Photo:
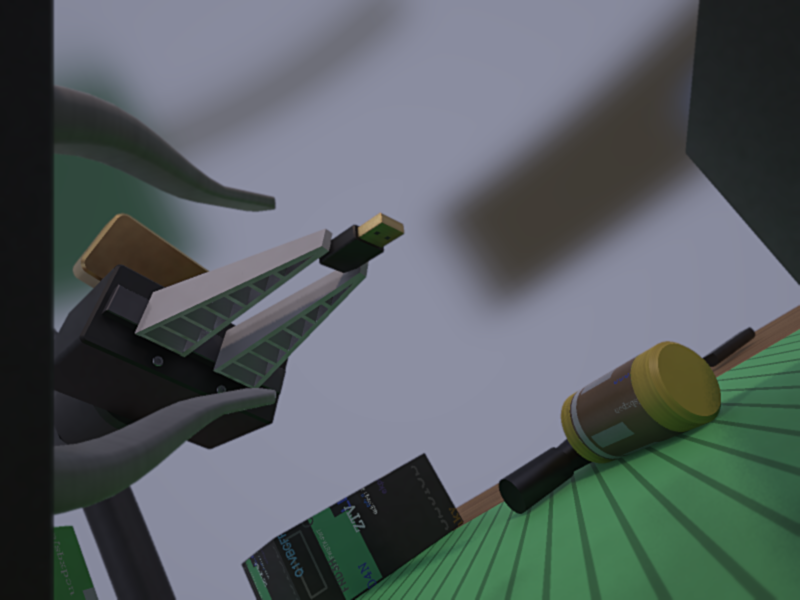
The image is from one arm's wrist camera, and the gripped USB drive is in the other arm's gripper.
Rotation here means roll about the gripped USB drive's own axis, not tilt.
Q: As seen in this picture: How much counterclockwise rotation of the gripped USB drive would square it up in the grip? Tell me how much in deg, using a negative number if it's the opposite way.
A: -15.5
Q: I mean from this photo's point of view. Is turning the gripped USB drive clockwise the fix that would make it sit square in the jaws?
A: Yes
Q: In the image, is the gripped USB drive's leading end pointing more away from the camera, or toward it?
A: Toward
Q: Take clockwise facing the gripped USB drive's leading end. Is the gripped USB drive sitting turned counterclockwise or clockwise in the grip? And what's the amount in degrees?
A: 15.5° counterclockwise
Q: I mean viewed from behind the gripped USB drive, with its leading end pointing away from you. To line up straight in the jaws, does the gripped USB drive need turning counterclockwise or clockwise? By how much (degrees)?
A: 15.5° counterclockwise
